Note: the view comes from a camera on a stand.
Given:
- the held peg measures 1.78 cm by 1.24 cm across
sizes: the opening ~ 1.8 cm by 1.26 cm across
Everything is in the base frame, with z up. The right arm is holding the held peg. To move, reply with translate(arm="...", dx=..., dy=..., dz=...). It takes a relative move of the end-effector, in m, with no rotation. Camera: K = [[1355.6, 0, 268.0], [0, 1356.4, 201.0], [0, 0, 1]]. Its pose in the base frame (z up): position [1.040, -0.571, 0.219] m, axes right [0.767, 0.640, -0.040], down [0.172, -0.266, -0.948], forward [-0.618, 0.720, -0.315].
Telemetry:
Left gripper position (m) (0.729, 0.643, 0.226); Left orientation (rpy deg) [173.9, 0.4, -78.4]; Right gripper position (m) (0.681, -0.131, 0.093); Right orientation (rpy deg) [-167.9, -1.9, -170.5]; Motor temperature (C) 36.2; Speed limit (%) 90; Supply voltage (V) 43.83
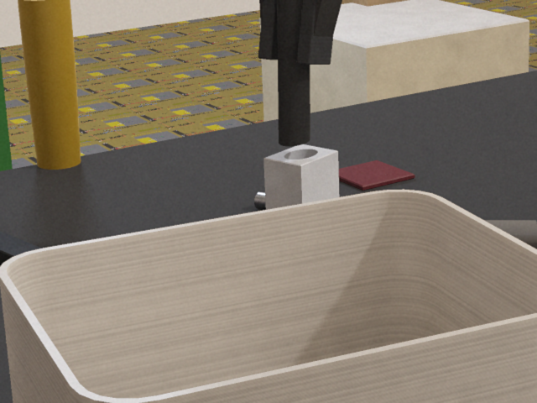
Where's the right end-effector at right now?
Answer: (0.681, -0.131, 0.093)
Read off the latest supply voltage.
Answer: 43.83 V
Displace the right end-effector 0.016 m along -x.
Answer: translate(arm="right", dx=-0.016, dy=0.000, dz=0.000)
